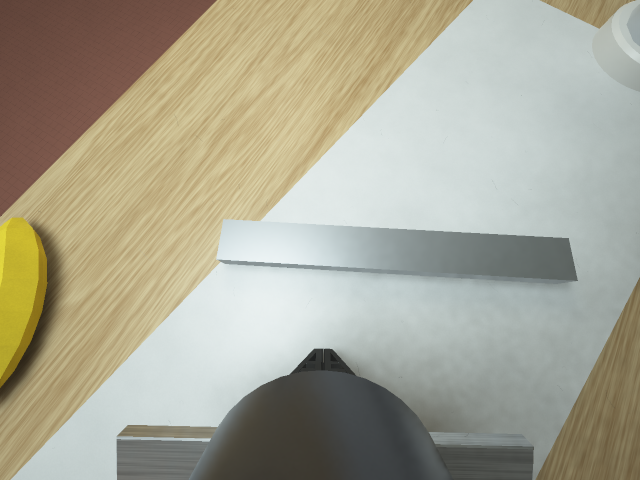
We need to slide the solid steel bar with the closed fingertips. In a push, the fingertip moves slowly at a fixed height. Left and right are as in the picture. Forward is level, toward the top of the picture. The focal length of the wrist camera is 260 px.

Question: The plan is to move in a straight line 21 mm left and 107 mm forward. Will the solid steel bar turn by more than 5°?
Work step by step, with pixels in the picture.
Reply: The push goes from [323, 352] to [295, 199].
In the picture, it goes mostly up.
The center of mass is at [390, 251].
The push's line passes left of the center of mass.
Pushing up, left of the center of mass, turns it clockwise.
Answer: Yes.
